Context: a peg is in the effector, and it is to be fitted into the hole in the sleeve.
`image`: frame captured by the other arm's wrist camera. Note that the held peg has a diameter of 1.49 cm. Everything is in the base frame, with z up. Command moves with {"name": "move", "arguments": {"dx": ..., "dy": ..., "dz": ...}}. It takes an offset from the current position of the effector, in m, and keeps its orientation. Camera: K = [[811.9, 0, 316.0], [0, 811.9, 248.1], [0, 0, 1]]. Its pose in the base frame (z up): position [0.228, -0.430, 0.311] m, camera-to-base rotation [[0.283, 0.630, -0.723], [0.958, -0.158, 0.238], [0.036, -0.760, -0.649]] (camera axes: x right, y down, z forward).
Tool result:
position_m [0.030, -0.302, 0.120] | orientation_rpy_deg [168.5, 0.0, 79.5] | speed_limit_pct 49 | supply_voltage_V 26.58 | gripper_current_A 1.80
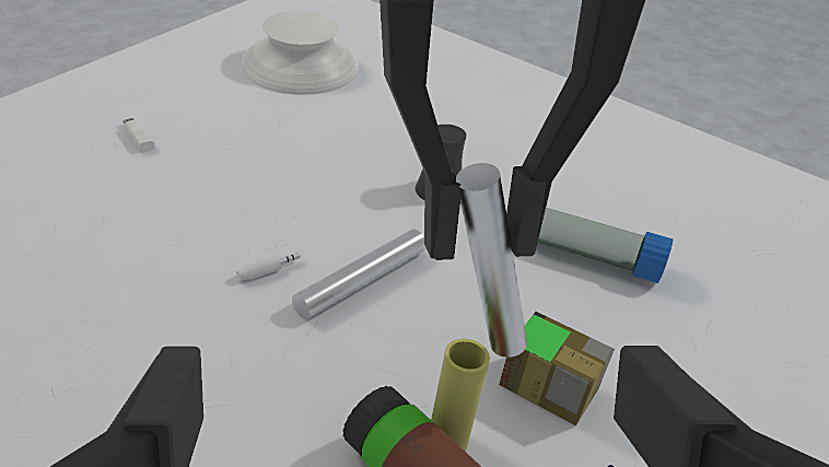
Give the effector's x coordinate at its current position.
0.030 m
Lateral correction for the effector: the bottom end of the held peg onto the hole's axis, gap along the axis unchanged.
{"name": "move", "arguments": {"dx": -0.004, "dy": -0.015, "dz": 0.000}}
